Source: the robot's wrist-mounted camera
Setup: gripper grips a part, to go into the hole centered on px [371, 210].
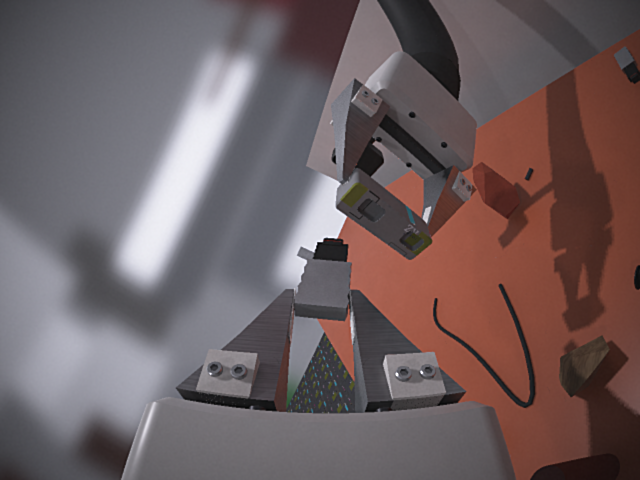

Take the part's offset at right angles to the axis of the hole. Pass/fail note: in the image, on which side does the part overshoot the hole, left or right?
Left

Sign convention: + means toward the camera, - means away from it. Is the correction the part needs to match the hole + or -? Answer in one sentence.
The correction is +.

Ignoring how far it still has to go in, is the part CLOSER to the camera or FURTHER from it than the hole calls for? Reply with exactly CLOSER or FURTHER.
FURTHER

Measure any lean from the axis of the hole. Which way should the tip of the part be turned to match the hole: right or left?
Left

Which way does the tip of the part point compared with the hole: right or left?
Right

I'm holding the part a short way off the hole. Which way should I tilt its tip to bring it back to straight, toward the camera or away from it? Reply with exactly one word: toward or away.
toward

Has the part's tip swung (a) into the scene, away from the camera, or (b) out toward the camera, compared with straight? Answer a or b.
a

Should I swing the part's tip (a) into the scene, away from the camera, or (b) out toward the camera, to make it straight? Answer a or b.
b

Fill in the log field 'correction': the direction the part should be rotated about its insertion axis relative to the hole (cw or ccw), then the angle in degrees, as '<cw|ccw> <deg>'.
cw 36.0

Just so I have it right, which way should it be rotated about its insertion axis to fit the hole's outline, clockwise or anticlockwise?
Clockwise

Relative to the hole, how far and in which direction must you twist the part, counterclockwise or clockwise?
Twist it 36.0° clockwise.
